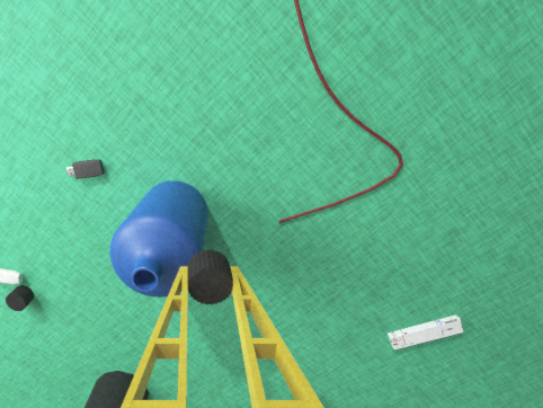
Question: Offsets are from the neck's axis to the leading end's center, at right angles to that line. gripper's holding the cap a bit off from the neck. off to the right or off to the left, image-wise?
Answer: to the right
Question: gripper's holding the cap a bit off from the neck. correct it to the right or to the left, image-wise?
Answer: to the left
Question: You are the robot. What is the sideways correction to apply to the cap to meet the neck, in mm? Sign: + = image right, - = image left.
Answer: -30.9 mm
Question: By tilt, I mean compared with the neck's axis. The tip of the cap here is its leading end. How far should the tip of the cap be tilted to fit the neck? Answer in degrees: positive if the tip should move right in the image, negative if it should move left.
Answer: +7°
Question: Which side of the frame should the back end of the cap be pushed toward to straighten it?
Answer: Left
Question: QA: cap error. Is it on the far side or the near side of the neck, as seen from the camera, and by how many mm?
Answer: Near side, 24.5 mm
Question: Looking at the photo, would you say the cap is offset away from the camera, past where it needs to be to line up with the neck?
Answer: No
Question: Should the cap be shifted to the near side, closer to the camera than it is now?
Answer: No
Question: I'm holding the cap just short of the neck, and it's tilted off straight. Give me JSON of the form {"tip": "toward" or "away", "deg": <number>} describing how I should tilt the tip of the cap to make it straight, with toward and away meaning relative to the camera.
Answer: {"tip": "away", "deg": 4}
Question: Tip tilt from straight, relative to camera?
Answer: 4° toward the camera.
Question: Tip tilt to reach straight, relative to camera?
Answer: 4° away from the camera.
